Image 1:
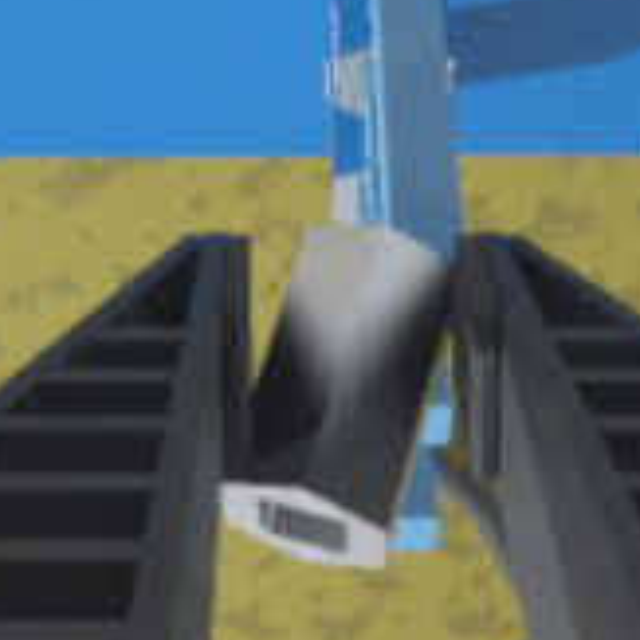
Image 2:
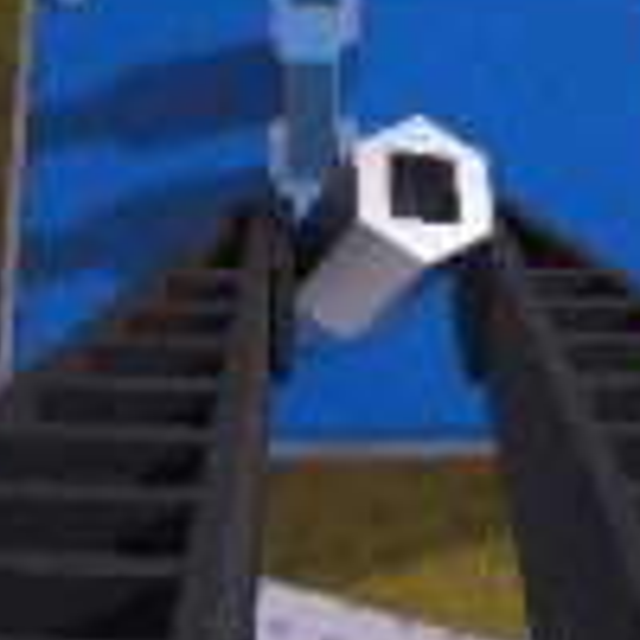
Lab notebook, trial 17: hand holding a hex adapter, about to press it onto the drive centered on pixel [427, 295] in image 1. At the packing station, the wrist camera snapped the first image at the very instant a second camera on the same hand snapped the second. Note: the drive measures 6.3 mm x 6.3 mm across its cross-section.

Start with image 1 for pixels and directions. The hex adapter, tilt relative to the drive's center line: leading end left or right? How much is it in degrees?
right, 18°

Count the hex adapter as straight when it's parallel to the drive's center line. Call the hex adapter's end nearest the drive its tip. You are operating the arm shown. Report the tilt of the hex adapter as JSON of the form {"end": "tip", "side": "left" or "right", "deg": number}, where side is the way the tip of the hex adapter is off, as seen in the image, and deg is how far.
{"end": "tip", "side": "right", "deg": 18}

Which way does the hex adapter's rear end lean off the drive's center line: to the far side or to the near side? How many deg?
far side, 7°

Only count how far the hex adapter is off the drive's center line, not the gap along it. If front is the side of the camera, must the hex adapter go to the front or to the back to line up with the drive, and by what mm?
To the back, 8 mm.

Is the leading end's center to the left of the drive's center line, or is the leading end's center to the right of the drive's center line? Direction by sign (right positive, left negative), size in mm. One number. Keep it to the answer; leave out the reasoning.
-3
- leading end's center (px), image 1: (384, 266)
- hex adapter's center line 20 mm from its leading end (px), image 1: (311, 500)
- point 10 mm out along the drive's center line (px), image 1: (435, 399)
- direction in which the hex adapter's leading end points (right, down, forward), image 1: [0.30, -0.77, 0.56]
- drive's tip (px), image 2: (308, 211)
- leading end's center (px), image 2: (346, 274)
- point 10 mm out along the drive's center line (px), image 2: (306, 185)
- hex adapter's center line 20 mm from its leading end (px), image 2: (415, 197)
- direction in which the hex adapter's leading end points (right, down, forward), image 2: [-0.30, 0.50, 0.81]
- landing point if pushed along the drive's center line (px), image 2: (346, 280)
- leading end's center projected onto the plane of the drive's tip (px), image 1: (383, 241)

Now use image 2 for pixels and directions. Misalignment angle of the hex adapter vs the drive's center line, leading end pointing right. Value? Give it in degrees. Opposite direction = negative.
-18

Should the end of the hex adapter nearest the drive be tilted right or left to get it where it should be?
right
